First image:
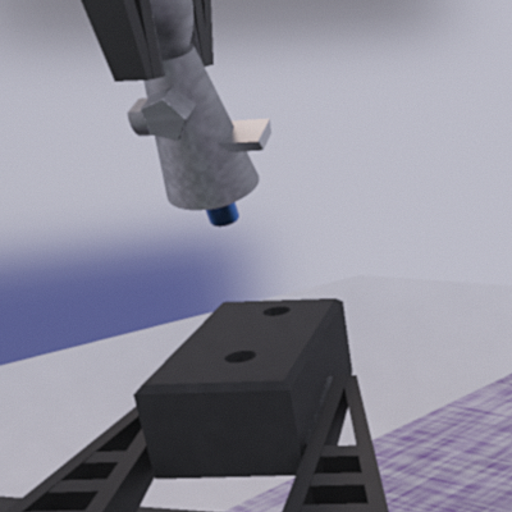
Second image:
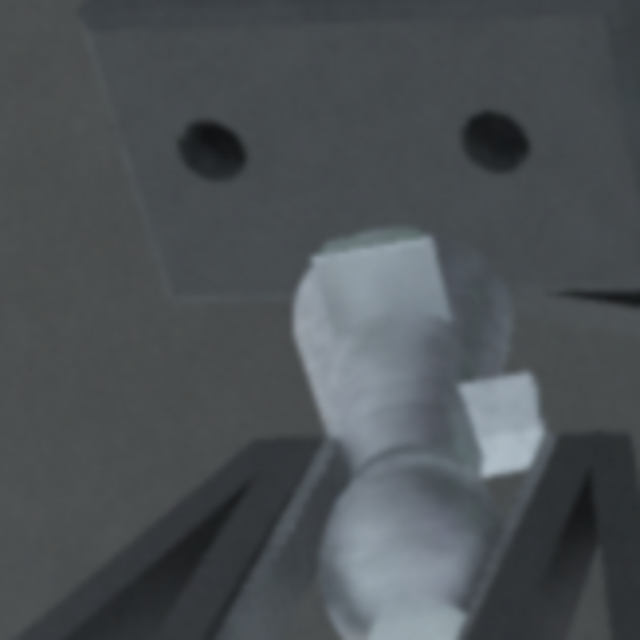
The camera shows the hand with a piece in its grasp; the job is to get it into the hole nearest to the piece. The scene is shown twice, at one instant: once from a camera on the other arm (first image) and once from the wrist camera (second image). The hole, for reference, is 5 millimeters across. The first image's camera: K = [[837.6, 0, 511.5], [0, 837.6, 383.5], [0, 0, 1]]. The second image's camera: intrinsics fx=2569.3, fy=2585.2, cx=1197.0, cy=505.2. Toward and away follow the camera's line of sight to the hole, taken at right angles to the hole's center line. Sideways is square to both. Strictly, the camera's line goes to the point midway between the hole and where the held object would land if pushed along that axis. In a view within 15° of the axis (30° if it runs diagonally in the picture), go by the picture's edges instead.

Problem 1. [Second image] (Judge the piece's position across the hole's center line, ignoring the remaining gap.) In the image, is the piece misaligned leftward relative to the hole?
Yes

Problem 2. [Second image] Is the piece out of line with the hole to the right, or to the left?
left

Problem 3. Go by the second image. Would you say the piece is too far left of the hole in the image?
Yes

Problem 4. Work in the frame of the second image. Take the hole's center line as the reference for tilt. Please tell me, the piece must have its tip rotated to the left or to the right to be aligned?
To the right.

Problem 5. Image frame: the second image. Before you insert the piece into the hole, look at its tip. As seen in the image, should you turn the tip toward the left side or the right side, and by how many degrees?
The right side, 15 degrees

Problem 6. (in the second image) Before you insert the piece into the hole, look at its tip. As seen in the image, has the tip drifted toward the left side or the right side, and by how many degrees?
The left side, 15 degrees

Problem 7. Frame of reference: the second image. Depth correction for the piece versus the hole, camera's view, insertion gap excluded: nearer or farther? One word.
farther

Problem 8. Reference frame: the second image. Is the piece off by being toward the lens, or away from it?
Toward the lens, 1.3 mm.
